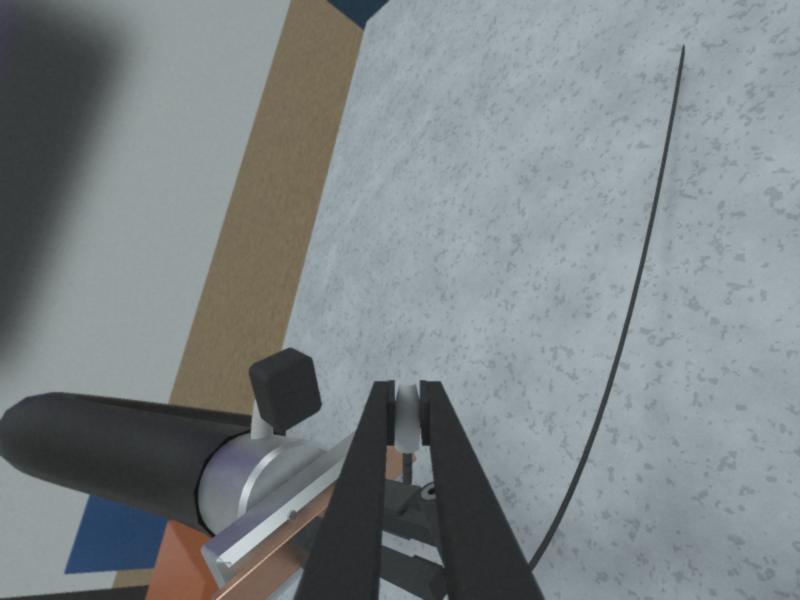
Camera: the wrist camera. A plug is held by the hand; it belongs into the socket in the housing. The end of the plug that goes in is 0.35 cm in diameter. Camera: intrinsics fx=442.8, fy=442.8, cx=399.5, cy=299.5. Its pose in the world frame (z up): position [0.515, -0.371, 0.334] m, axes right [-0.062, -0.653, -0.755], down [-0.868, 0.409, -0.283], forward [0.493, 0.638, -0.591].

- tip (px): (407, 483)
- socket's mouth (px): (432, 491)
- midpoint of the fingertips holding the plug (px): (407, 399)
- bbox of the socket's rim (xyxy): [427, 487, 438, 495]
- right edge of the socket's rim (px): (438, 488)
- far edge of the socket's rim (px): (431, 488)
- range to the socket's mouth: 17.2 cm
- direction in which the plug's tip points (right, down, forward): [0.00, 0.98, 0.17]
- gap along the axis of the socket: 6.1 mm
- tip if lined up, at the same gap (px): (427, 476)
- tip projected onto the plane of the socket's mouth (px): (412, 498)
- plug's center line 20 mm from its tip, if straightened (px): (388, 434)
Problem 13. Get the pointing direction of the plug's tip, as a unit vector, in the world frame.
[-0.77, 0.51, -0.38]
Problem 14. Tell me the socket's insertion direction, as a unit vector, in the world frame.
[-0.74, 0.27, -0.61]
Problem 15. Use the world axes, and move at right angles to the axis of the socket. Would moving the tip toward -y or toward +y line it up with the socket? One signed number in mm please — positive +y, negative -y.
-5.8
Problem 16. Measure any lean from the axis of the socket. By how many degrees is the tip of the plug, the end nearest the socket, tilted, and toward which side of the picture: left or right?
19° to the left
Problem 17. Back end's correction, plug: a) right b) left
b
